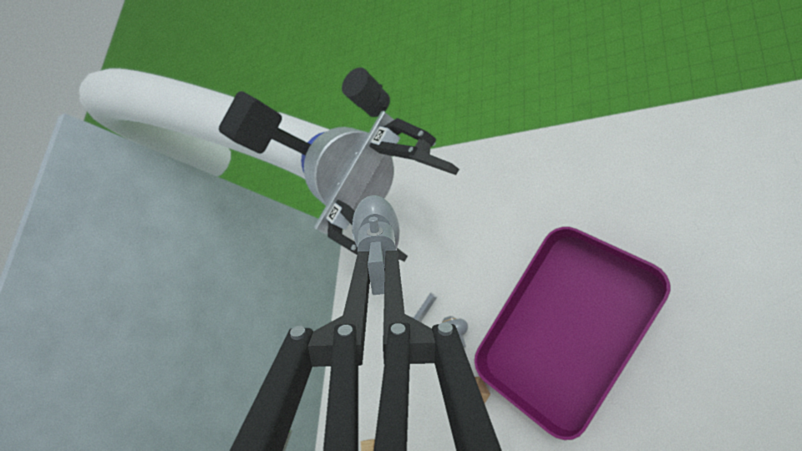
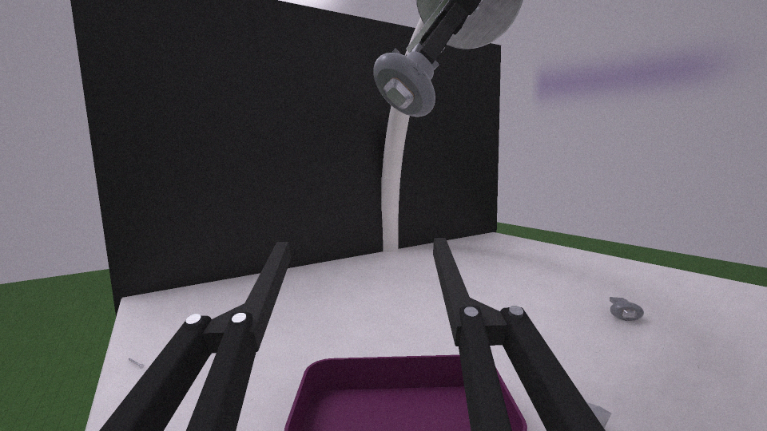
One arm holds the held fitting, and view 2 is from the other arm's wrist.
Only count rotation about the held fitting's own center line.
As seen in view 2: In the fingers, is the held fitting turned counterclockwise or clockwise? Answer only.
Clockwise

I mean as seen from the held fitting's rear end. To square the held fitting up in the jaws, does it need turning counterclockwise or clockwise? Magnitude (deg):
Clockwise, 3 degrees
